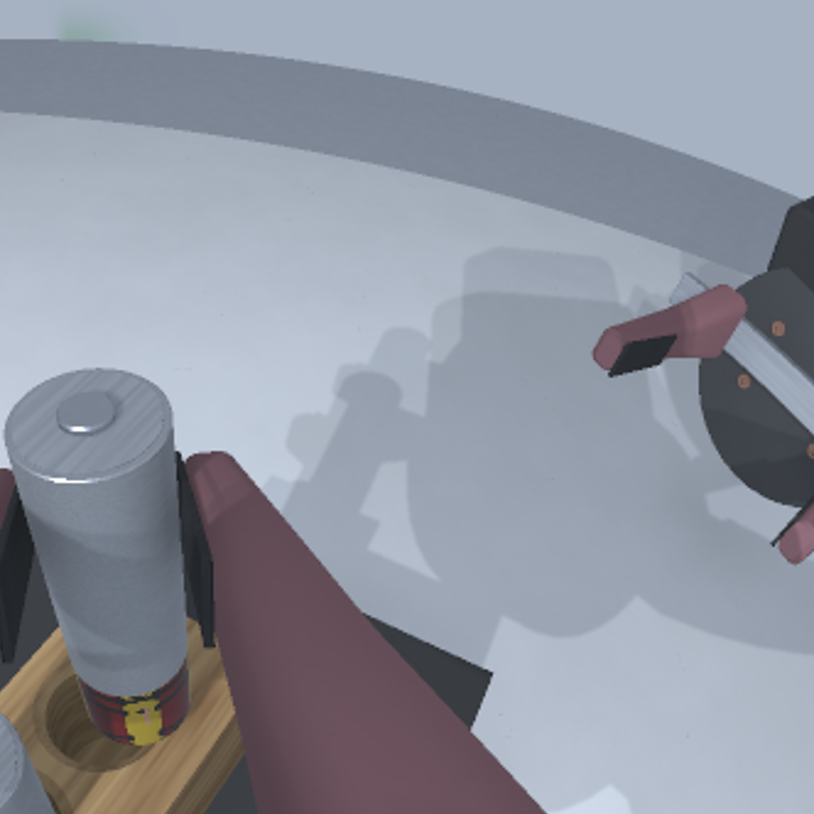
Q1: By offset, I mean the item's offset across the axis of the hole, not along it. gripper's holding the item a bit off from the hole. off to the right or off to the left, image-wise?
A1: to the right
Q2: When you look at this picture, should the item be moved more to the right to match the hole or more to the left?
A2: left
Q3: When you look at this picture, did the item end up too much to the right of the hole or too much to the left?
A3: right
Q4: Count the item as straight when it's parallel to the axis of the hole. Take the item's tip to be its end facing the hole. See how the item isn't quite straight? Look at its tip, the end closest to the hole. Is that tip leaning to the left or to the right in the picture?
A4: Right
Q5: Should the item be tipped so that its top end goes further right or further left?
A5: right
